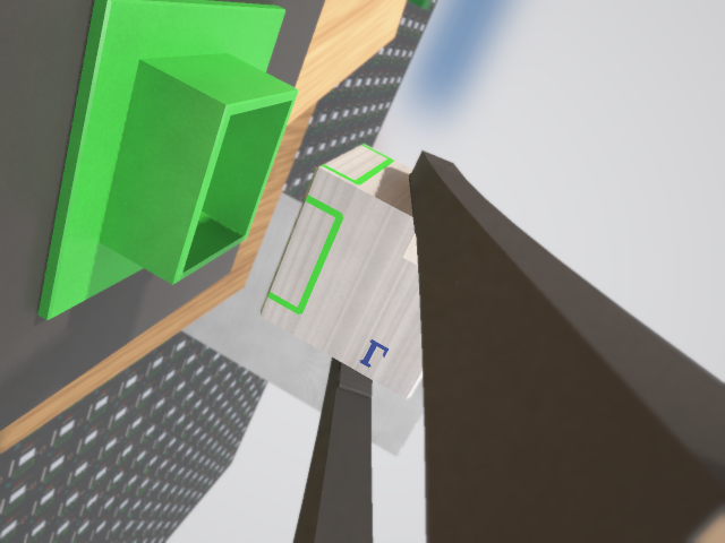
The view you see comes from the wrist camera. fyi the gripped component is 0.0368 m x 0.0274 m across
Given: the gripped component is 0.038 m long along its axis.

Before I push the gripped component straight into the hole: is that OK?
Yes. It's lined up and straight, so push it straight in.
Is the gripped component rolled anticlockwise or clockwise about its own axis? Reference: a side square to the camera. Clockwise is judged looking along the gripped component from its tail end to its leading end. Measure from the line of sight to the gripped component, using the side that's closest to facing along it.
Anticlockwise
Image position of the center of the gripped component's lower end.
(310, 226)
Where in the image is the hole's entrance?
(239, 184)
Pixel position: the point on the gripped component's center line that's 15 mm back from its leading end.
(369, 257)
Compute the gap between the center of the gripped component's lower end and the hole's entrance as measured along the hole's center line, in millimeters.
19.5
